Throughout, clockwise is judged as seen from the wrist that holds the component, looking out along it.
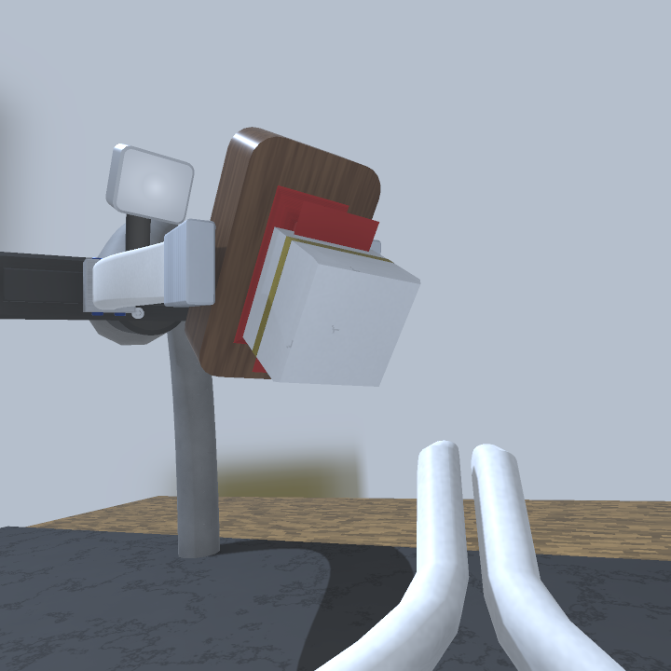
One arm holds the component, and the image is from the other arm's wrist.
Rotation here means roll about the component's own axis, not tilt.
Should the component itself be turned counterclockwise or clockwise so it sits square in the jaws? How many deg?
Clockwise, 6 deg
